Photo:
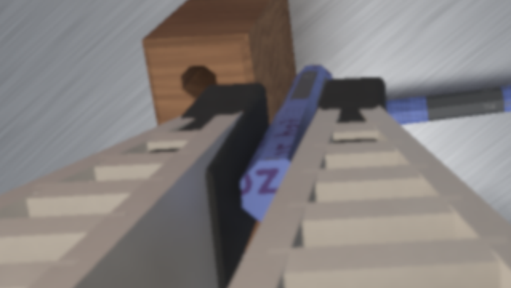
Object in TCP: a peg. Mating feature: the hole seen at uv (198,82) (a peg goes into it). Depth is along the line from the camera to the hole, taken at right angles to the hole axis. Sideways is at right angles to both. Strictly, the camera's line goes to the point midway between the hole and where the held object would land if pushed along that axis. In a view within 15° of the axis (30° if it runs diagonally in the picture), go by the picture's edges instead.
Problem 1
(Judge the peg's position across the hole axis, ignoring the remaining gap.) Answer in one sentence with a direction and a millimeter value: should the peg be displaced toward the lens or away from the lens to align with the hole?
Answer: It should be displaced 16.8 mm away from the lens.
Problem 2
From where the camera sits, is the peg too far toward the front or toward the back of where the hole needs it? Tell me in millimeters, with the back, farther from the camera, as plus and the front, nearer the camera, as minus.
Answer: -16.8 mm
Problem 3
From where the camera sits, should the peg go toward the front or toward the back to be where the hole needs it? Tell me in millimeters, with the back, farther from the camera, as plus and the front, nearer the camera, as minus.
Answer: +16.8 mm
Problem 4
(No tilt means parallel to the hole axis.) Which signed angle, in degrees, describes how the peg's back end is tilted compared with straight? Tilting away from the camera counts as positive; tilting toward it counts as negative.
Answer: -10°
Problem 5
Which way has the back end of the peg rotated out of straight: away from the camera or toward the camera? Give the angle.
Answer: Toward the camera, 10°
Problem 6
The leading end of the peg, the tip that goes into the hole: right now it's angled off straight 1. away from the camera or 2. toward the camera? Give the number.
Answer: 1
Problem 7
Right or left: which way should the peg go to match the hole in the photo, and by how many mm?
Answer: Left, 22.1 mm
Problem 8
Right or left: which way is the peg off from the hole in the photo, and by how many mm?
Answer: Right, 22.1 mm
